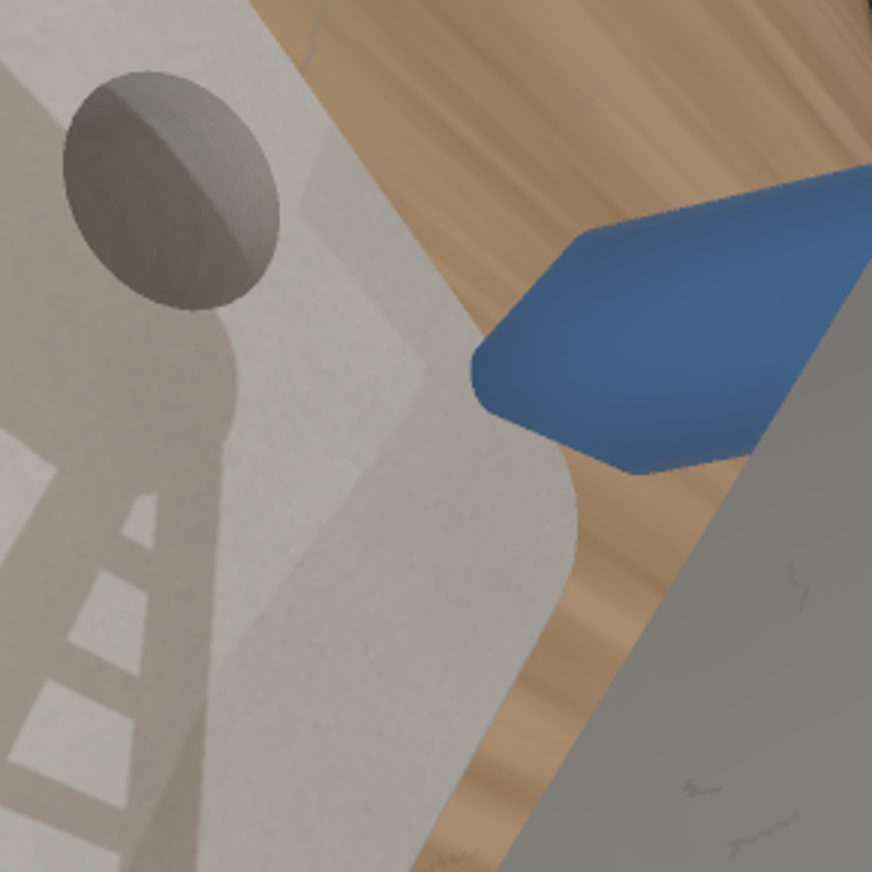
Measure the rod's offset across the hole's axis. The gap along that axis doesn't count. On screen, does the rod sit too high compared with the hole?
No
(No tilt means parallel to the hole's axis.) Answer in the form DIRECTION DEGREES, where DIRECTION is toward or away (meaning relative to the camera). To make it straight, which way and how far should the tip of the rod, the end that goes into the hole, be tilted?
away 7
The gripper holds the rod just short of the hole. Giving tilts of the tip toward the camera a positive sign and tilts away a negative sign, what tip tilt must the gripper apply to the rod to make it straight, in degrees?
-7°
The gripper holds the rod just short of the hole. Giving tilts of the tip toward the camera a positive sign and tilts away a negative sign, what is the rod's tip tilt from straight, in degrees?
+7°
